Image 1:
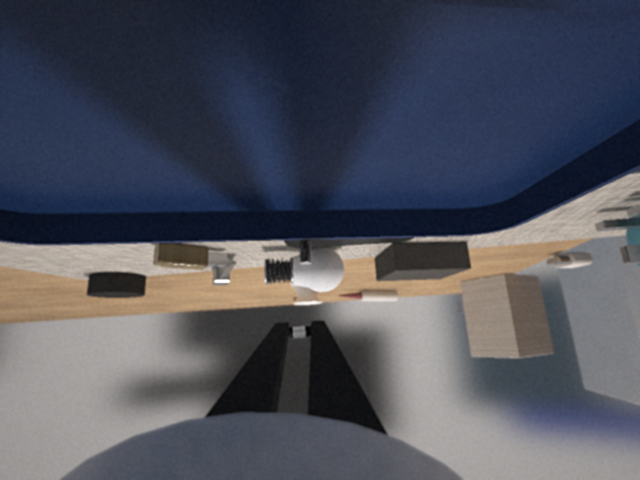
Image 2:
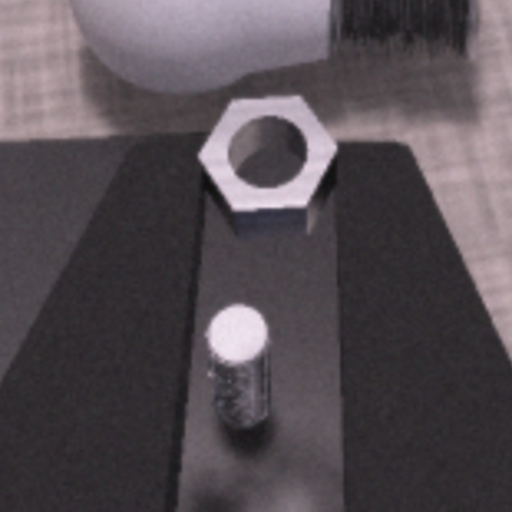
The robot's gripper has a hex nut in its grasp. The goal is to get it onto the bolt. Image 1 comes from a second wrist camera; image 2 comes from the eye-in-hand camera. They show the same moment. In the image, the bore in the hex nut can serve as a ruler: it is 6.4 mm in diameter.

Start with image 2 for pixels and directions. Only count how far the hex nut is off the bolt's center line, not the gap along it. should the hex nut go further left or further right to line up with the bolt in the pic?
further left
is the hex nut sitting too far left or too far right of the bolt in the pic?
too far right
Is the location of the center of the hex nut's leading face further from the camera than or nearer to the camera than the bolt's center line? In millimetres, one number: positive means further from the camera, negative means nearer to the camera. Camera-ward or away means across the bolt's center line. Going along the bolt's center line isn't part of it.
-1.3
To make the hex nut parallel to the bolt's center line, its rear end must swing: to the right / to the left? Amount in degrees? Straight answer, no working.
right, 2.3°
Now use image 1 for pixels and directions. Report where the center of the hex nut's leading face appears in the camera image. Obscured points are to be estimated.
[299, 326]
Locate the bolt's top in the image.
[305, 263]
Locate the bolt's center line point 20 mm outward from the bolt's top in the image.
[307, 305]
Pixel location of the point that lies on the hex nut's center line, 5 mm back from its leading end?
[300, 337]
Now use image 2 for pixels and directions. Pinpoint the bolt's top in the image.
[237, 333]
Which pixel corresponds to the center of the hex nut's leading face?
[271, 183]
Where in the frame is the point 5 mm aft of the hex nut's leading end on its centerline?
[268, 152]
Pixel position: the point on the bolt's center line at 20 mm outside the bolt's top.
[230, 229]
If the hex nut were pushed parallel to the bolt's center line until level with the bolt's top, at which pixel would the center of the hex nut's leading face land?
[276, 344]
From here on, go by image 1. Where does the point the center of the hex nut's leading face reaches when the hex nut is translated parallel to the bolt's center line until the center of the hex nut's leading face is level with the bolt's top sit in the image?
[297, 263]
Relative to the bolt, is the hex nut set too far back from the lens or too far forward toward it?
Too far forward toward the lens, 0.9 mm.
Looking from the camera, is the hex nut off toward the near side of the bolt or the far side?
Near side
